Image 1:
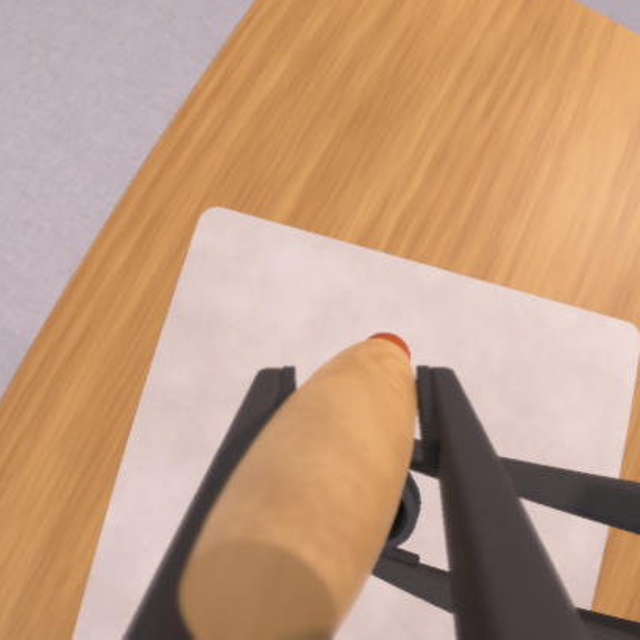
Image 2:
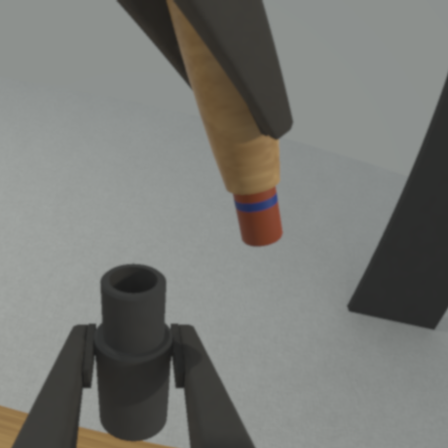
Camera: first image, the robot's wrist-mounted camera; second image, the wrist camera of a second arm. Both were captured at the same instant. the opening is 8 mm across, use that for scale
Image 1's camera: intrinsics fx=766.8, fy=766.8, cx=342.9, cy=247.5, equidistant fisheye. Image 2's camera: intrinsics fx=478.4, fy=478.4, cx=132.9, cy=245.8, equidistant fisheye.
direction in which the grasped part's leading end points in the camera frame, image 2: [0.27, 0.87, 0.42]
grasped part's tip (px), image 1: (384, 357)
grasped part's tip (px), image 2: (262, 236)

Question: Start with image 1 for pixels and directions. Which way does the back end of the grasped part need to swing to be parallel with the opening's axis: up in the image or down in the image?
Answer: up
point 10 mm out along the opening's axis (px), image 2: (133, 224)

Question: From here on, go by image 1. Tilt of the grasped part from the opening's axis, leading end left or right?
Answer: right
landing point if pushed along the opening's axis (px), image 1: (383, 357)
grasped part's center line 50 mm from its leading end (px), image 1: (321, 483)

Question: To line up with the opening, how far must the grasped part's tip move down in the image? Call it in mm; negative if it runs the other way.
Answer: 24.2

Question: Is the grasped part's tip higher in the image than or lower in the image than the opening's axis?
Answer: higher
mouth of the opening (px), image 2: (133, 279)
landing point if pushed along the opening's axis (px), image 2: (259, 255)
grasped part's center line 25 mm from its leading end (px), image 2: (235, 99)
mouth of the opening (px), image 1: (381, 516)
